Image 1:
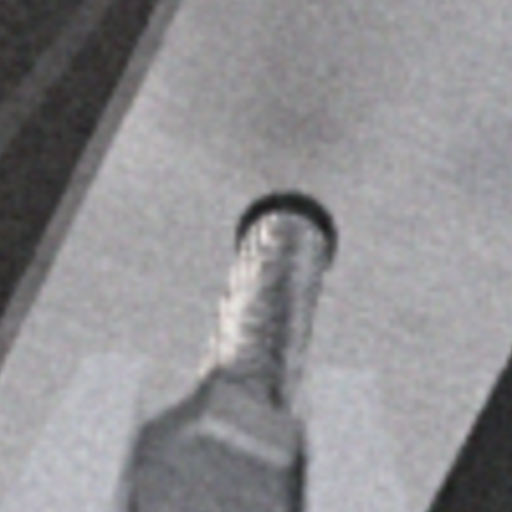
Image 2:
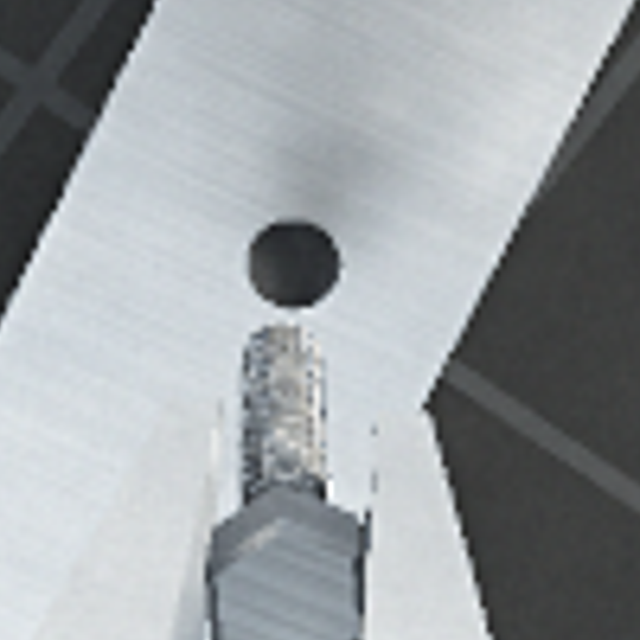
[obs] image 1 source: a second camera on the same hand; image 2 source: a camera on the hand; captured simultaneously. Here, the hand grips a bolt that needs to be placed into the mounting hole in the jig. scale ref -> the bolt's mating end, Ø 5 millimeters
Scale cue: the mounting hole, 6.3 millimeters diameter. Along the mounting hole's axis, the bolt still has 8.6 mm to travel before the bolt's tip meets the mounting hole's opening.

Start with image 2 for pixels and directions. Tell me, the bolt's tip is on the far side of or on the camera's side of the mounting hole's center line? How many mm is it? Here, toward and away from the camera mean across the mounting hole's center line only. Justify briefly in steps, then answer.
Image 2: tip at [281, 357], mounting hole at [293, 264]
Image 1: tip at [284, 252], mounting hole at [286, 239]
Let g be the gap along the axis, d the offset away from image 2's camera, and s the offset to the right in image 2
s ≈ 0.2 mm
In image 2 it looks 5.7 mm out along the axis: 0.37 g + 0.93 d = 5.7
In image 1 it looks 0.7 mm out along the axis: 0.37 g - 0.93 d - 0.06 s = 0.7
Solving: g = 8.7 mm, d = 2.7 mm
Answer: Far side, 2.7 mm

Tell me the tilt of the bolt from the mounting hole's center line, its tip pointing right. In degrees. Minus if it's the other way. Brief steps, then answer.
Tip at [281, 357]
30 mm back along its center line: [287, 600]
If it were straight, that would be at [243, 601]
The difference has a component of 43.2 px right
At about 20.14 px/mm, that's 43.2 / 20.14 = 2.1 mm
Its tail end leans asin(2.1 / 30) = 4° that way, so its tip points left
Answer: -4
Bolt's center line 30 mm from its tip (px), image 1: [213, 506]
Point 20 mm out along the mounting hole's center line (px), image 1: [272, 384]
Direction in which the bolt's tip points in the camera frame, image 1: [0.05, -0.20, 0.98]
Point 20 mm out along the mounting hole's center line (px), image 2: [272, 393]
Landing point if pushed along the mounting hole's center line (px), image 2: [290, 303]
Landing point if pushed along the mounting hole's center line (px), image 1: [289, 197]
